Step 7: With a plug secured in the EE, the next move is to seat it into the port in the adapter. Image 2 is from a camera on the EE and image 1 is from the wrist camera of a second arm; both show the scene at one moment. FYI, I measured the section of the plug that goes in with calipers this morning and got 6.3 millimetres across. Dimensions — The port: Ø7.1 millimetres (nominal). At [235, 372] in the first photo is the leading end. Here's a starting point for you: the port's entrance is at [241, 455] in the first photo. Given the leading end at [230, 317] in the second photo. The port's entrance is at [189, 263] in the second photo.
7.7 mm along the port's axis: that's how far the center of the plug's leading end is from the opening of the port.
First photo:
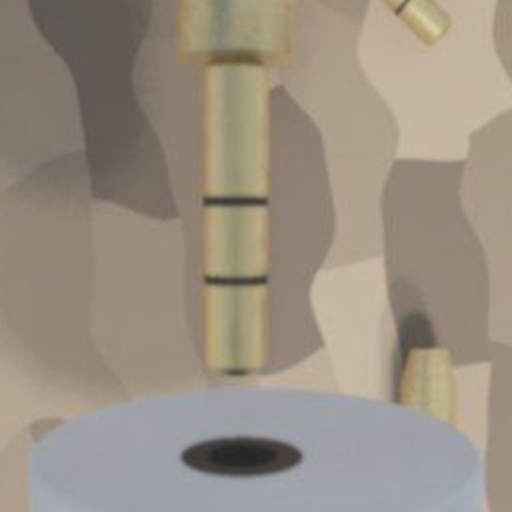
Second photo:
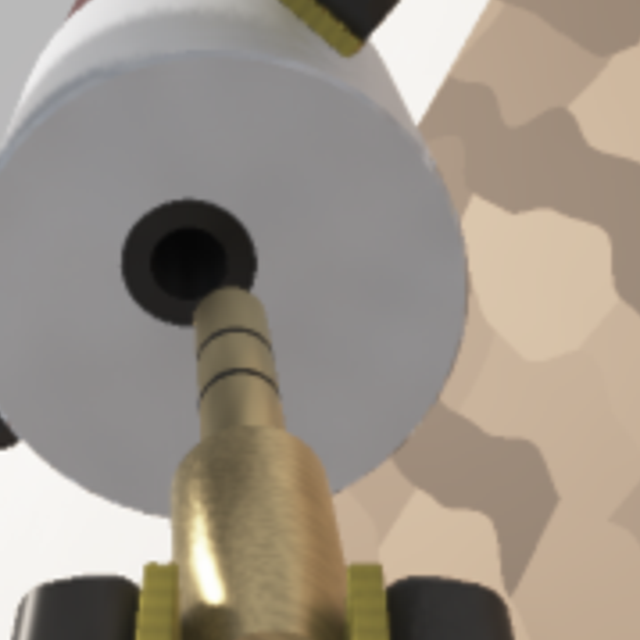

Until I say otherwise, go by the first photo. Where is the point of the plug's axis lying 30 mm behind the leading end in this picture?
[235, 59]

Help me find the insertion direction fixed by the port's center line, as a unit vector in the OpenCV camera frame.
[0.00, 0.96, 0.28]

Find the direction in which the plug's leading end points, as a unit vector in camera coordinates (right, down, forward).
[-0.01, 0.97, 0.24]

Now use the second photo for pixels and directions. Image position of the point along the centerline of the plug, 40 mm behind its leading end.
[259, 577]

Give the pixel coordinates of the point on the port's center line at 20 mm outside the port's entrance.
[187, 352]

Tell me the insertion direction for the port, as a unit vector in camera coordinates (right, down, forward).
[-0.03, -0.38, 0.93]

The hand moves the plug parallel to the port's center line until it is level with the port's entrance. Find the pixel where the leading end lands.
[228, 285]

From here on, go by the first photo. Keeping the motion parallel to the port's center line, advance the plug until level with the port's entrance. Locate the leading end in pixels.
[235, 442]

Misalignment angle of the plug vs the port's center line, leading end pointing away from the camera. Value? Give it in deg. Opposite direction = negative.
-2

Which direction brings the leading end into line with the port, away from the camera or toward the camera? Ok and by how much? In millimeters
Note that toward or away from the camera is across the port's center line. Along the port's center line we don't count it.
toward, 4.1 mm

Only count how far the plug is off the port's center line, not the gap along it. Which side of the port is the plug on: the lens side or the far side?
the far side

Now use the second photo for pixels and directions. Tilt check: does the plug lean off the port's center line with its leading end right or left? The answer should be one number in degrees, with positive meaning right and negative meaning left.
-2
